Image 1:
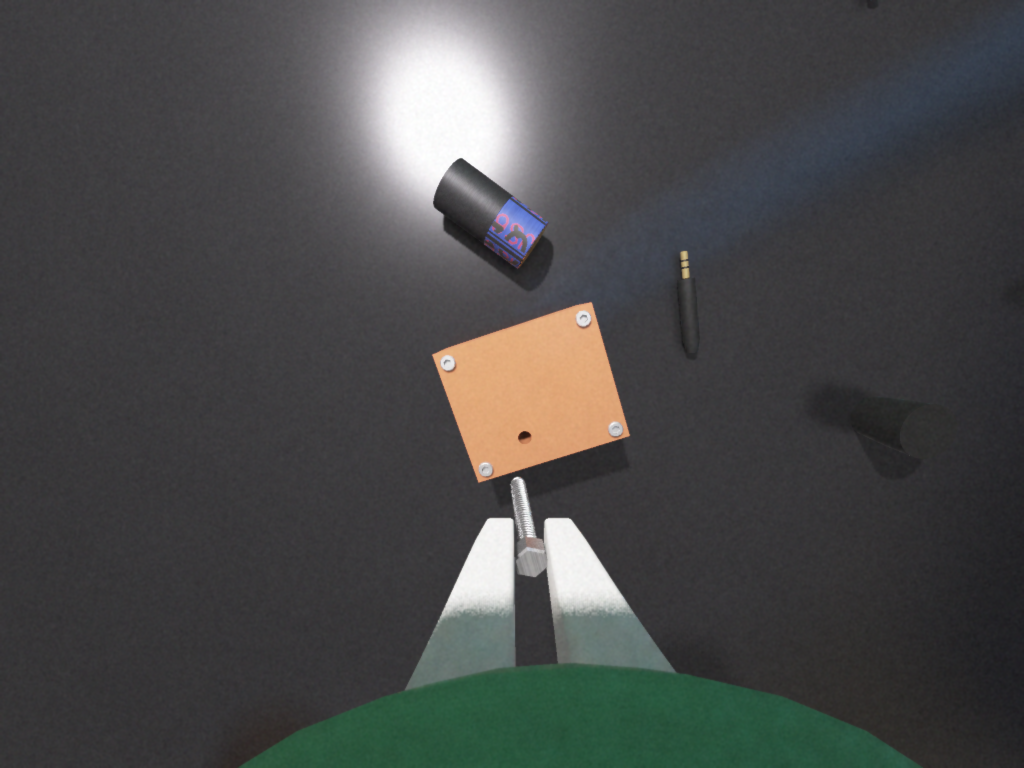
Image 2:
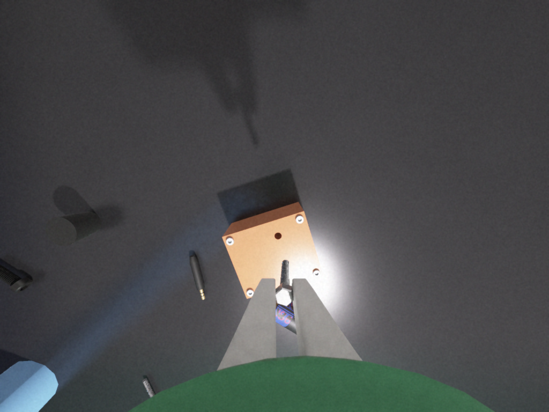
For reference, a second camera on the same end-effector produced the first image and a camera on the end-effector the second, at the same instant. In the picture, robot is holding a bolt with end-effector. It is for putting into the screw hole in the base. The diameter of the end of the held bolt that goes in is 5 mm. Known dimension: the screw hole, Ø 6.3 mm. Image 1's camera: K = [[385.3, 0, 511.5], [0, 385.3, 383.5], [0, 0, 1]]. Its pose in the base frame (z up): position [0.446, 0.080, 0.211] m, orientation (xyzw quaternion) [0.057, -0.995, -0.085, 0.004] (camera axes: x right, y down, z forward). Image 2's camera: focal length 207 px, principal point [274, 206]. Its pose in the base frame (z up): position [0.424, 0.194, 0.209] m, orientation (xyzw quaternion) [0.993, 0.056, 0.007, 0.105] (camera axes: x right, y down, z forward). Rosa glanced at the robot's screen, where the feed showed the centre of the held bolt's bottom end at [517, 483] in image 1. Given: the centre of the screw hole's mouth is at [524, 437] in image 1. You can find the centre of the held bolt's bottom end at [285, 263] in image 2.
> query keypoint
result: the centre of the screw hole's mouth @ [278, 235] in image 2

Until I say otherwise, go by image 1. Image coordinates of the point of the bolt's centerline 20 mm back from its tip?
[523, 518]

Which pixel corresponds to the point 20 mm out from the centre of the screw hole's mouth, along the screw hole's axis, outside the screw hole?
[526, 452]

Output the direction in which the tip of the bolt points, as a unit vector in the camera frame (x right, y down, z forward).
[-0.07, -0.25, 0.96]

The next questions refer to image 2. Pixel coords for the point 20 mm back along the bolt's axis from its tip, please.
[285, 278]

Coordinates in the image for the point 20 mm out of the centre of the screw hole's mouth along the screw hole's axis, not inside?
[278, 245]

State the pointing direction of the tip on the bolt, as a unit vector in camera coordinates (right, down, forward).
[0.07, -0.12, 0.99]

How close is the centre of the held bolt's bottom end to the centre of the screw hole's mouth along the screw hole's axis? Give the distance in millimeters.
49.0 mm

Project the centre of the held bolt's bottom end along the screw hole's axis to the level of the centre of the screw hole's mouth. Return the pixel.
[282, 235]

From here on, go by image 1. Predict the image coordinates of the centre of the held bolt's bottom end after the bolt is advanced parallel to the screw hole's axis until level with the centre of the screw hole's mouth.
[516, 438]

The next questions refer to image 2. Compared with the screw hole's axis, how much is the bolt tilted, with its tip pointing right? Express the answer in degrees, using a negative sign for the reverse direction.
4

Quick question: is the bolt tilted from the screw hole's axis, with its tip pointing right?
yes

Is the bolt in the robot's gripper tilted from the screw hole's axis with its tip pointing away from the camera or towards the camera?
away

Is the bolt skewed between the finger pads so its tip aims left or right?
right
